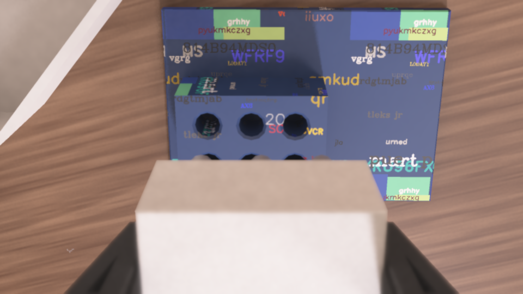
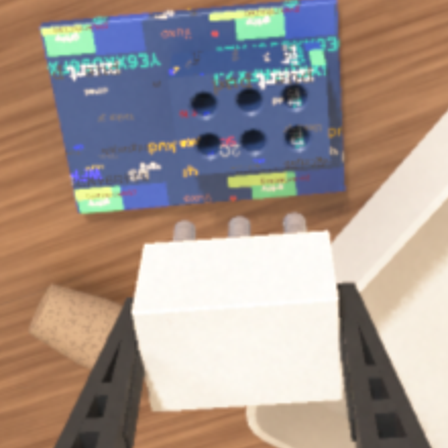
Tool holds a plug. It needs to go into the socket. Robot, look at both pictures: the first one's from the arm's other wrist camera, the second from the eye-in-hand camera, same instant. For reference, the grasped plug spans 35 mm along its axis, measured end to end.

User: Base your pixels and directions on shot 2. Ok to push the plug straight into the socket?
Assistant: No. Tilt the plug's back end 2° towards the camera, pivoting on its leading end. Shift the plug 3.2 mm right and 8.9 mm towards the camera. Then slide it straight in.

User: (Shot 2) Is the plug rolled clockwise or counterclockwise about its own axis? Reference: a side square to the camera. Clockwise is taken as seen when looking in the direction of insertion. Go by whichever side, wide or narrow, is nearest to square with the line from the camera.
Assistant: Counterclockwise

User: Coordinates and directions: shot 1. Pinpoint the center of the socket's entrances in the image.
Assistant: (251, 146)

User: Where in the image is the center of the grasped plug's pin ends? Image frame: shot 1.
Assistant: (261, 193)

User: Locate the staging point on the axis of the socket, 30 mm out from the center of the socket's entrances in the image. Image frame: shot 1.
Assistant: (246, 194)

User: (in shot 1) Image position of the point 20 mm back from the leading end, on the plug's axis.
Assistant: (261, 239)

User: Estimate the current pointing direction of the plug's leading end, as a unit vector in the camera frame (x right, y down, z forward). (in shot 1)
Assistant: [0.00, -0.34, 0.94]

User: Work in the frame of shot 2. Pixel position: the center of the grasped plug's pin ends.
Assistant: (242, 248)

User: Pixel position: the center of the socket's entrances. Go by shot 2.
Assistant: (251, 122)

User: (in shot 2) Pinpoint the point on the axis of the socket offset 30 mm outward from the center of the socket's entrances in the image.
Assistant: (253, 176)

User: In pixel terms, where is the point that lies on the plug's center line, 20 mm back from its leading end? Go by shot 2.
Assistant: (241, 306)

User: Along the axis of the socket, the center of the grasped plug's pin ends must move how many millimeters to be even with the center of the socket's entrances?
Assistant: 46.9 mm

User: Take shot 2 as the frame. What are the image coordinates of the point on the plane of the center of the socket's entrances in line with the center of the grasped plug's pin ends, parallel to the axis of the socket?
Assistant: (240, 151)

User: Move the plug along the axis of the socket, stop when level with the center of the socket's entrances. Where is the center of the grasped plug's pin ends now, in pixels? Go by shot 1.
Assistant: (265, 116)
